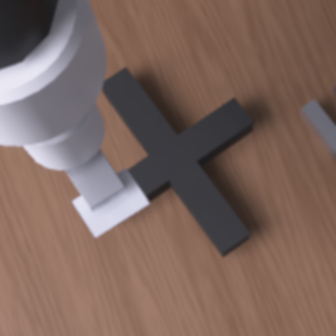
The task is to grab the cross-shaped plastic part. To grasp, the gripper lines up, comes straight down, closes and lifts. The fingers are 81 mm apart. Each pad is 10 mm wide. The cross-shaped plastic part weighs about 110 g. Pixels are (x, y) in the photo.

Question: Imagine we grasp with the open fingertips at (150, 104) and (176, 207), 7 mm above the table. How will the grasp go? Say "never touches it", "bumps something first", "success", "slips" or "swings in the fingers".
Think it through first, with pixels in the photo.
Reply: Way in: a finger hits the cross-shaped plastic part at (147, 95).
Answer: bumps something first
